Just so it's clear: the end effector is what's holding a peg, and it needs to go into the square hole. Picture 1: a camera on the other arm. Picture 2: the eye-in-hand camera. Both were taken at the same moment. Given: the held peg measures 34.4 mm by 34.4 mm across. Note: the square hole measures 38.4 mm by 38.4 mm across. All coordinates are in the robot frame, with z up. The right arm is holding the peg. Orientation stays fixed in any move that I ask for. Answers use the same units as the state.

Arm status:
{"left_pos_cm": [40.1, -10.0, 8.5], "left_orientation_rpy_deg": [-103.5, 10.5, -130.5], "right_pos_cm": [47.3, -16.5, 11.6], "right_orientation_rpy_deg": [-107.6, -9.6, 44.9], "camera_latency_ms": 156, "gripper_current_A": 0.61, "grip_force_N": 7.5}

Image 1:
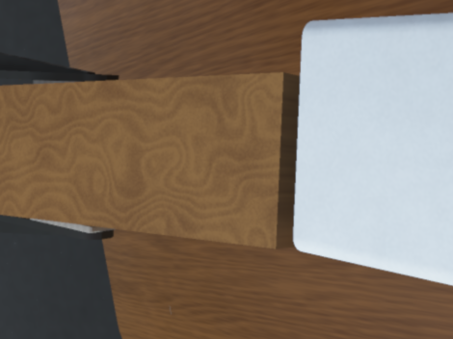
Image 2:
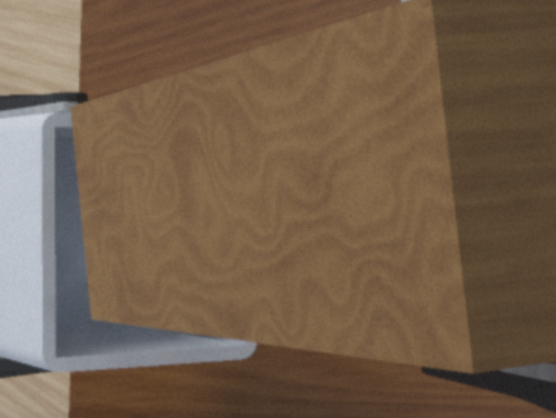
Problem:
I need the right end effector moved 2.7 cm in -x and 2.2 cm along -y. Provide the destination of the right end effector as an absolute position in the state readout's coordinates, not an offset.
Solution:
[44.6, -18.7, 11.6]
